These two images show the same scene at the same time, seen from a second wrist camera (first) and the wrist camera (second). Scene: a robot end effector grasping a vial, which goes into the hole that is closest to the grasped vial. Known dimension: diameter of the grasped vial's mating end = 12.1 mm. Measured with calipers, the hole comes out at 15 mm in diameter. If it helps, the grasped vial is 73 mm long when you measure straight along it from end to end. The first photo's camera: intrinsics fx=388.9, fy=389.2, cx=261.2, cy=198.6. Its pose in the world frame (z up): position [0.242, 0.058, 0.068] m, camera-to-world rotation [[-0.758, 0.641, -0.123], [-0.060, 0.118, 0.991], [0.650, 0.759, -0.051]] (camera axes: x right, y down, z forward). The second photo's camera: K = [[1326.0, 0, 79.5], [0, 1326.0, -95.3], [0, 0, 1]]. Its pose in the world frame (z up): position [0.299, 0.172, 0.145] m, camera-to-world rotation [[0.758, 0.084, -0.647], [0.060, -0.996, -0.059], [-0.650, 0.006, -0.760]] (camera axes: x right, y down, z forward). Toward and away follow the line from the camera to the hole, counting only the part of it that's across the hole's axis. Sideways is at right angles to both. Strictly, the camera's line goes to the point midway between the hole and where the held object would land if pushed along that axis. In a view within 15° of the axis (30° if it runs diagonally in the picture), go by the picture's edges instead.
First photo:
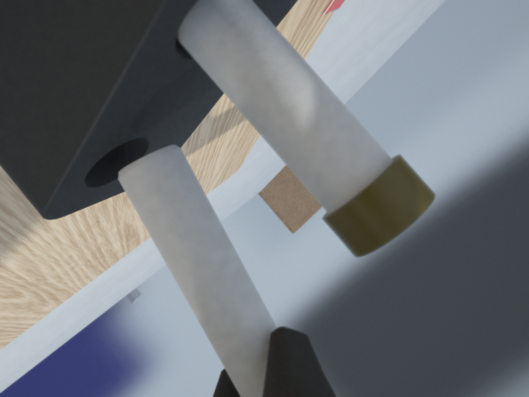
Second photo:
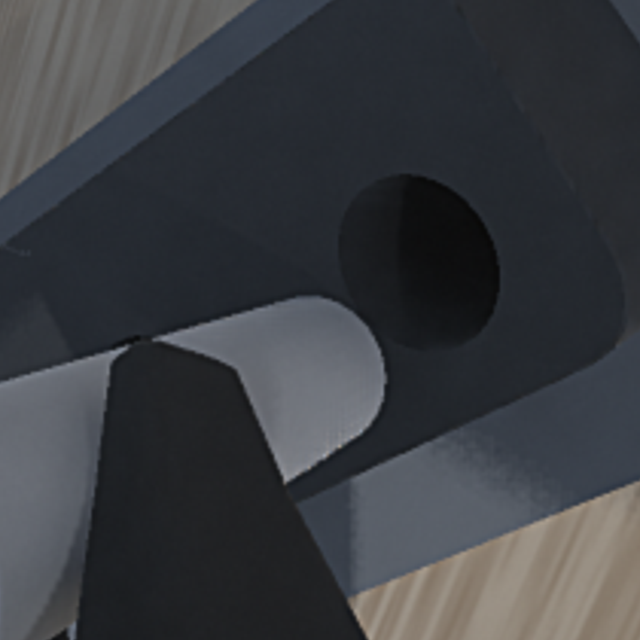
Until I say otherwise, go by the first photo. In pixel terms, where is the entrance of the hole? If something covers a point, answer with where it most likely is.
x=118, y=163
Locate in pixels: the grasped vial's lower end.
x=147, y=158
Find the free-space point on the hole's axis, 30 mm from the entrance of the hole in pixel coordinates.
x=214, y=278
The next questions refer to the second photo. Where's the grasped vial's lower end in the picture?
x=317, y=369
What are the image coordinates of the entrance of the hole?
x=415, y=262
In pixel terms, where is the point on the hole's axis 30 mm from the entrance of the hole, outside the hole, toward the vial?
x=215, y=354
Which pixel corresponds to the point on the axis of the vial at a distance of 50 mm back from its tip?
x=29, y=500
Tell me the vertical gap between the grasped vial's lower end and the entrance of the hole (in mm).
6 mm
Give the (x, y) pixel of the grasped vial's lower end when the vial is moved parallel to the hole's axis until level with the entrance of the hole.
x=352, y=350
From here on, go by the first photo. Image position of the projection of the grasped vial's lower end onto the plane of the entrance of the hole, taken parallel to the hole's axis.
x=126, y=133
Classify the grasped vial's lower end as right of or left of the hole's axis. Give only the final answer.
right
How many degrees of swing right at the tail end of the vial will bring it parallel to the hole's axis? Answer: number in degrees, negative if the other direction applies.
+11.0
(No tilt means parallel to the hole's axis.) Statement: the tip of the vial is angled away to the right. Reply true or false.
true
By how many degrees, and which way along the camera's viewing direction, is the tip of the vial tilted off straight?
12.0° toward the camera
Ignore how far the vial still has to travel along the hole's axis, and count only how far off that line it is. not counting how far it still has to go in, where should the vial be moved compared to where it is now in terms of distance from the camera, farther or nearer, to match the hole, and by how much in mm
farther, 10 mm
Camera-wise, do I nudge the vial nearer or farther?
farther
